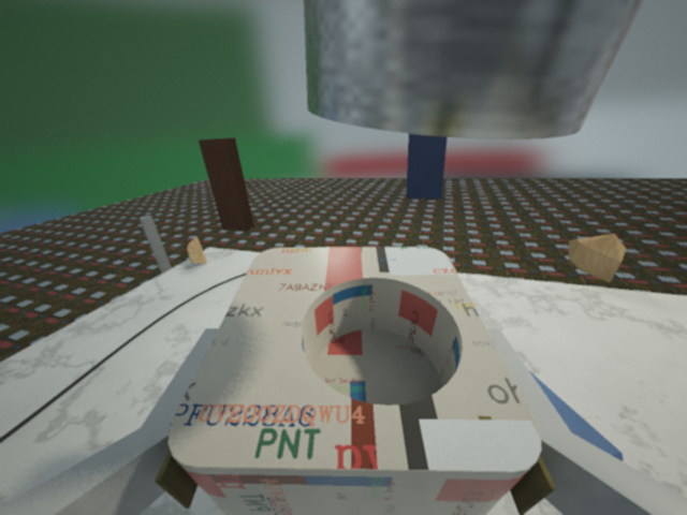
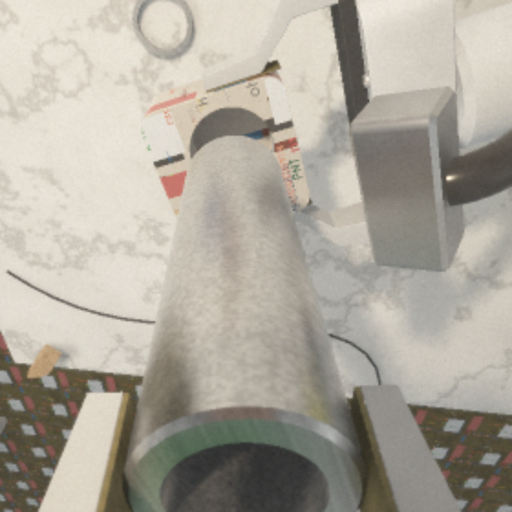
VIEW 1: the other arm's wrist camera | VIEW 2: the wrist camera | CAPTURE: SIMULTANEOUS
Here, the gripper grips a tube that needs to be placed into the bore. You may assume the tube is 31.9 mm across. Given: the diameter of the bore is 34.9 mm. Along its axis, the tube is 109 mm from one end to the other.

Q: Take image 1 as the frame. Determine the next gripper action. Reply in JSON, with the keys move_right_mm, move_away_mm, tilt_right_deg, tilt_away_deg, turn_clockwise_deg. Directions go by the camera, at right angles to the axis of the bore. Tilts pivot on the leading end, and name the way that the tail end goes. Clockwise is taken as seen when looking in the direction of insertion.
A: {"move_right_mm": -4.5, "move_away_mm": 0.7, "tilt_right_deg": -3, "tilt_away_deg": 0, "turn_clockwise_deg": 0}

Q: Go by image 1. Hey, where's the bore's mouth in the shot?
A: (379, 326)

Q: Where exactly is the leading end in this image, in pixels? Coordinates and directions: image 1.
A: (431, 111)

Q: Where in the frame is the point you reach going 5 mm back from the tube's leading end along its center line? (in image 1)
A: (440, 64)

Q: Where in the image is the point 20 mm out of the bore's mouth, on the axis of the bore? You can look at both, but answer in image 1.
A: (385, 251)

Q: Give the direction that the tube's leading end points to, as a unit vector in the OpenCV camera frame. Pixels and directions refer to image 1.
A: [-0.03, 0.82, 0.58]

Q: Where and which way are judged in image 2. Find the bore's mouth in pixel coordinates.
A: (231, 149)

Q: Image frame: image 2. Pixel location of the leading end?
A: (234, 183)

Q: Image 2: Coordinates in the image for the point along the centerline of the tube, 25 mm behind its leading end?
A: (235, 216)

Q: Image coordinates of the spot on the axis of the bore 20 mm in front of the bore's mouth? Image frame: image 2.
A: (232, 169)

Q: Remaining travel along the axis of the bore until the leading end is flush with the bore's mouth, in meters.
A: 0.0426 m

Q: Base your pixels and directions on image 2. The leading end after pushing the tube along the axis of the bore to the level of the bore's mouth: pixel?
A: (232, 139)

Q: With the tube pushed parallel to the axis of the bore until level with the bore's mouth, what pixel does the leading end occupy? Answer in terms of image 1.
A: (399, 332)

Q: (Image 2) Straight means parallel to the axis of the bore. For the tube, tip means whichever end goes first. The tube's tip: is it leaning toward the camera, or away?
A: away
